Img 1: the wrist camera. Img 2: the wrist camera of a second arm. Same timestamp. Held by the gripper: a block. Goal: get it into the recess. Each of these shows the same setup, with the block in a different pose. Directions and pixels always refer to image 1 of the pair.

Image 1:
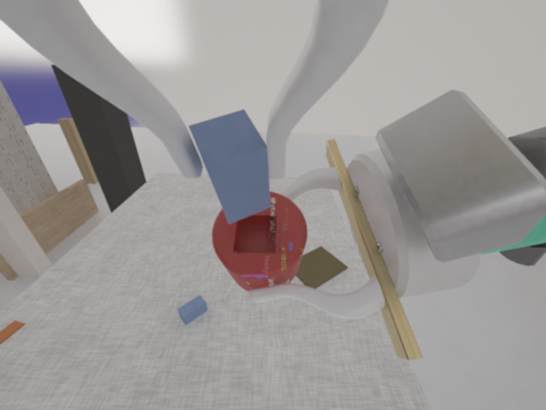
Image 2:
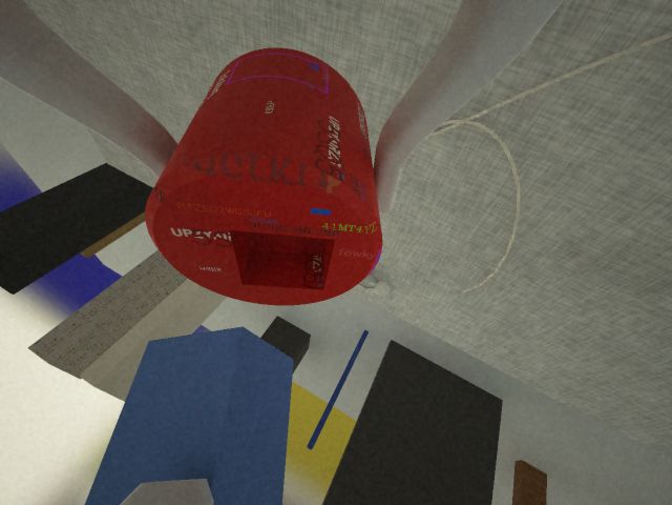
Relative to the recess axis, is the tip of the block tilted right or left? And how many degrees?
0.0°
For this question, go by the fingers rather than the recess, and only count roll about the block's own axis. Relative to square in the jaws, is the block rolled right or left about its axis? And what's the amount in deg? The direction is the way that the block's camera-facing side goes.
Right, 26.5°
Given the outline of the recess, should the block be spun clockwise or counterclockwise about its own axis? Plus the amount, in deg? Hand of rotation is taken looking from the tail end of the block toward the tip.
Clockwise, 26.5°
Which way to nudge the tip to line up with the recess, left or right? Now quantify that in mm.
Right, 2.6 mm
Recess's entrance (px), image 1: (255, 233)
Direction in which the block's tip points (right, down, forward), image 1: [0.00, 0.50, 0.87]

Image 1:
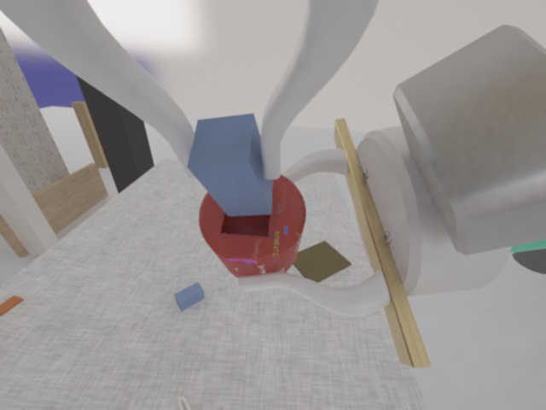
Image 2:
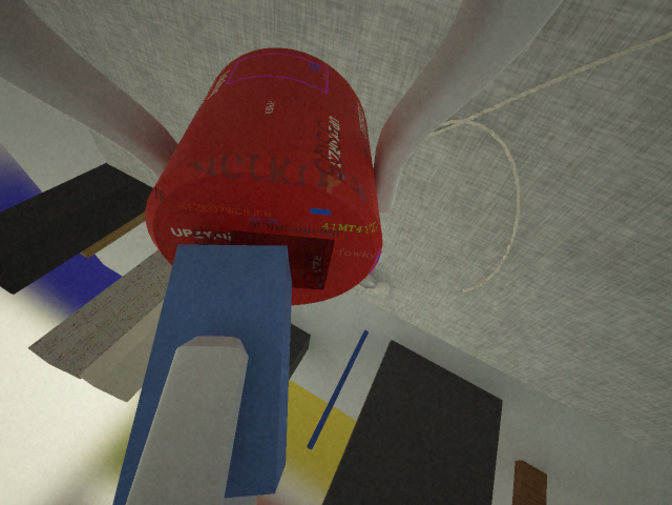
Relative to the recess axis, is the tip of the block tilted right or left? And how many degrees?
Right, 9.1°
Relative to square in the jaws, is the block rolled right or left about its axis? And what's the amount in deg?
Right, 0.2°
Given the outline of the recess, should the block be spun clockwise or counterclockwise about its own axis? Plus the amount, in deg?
Clockwise, 3.5°
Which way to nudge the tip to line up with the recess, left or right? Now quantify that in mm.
Left, 3.2 mm
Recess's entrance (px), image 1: (247, 213)
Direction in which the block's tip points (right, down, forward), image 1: [0.15, 0.43, 0.89]

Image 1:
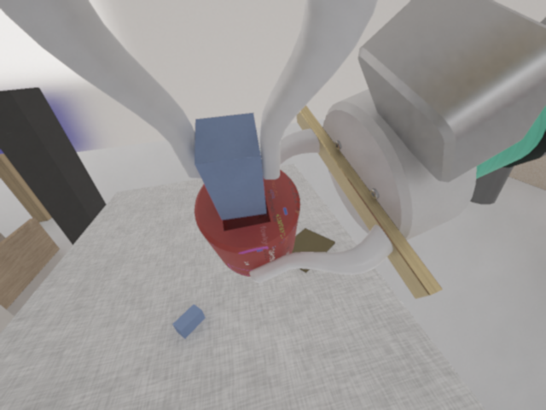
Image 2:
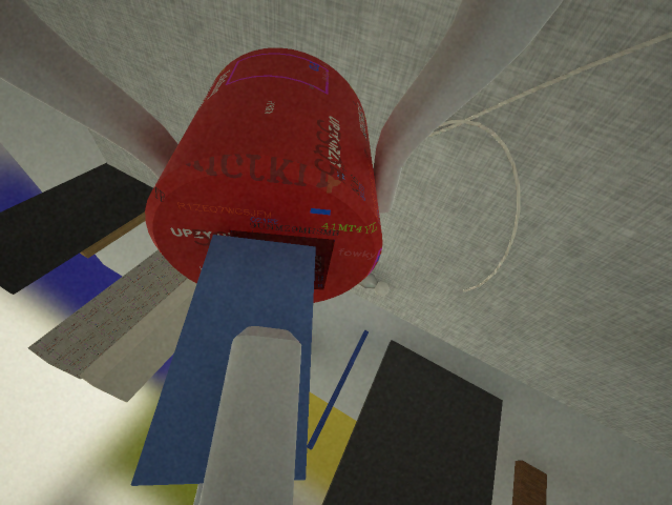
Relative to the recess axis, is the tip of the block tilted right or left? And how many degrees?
Left, 0.2°
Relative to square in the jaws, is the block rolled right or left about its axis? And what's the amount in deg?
Right, 10.3°
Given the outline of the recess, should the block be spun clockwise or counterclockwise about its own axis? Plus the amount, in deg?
Counterclockwise, 3.2°
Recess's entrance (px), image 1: (244, 206)
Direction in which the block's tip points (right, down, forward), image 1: [0.00, 0.48, 0.88]
